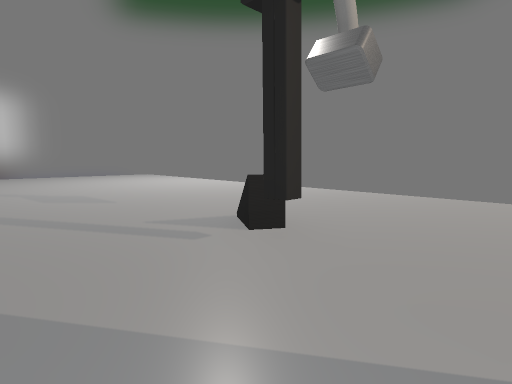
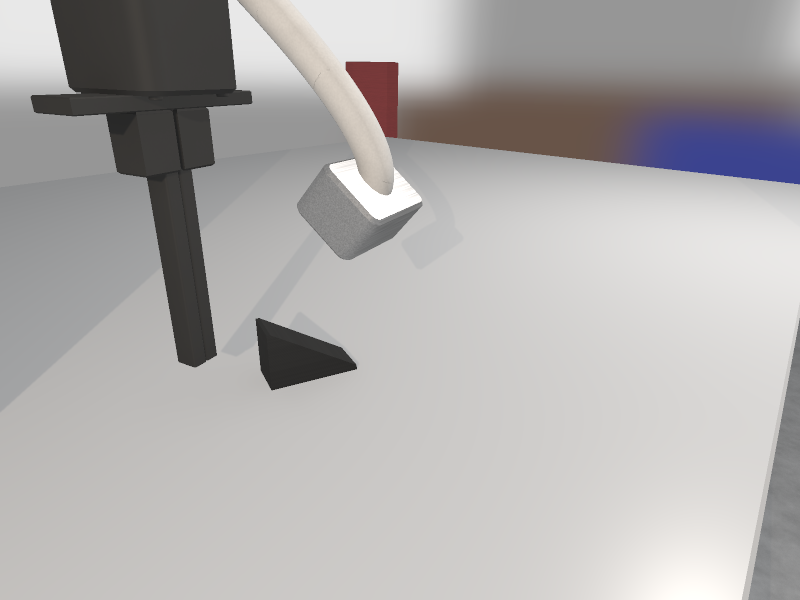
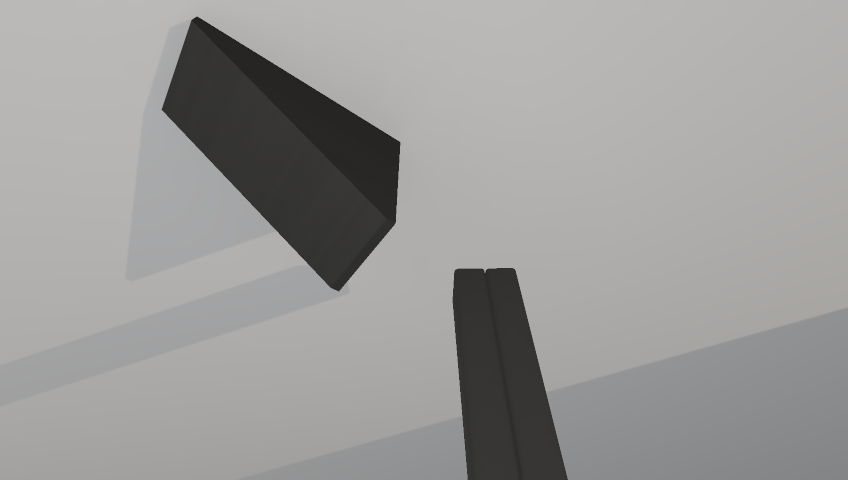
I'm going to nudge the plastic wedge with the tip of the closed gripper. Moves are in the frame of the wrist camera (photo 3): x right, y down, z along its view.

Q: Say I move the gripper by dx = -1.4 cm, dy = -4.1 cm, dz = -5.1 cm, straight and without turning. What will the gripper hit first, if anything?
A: Nothing
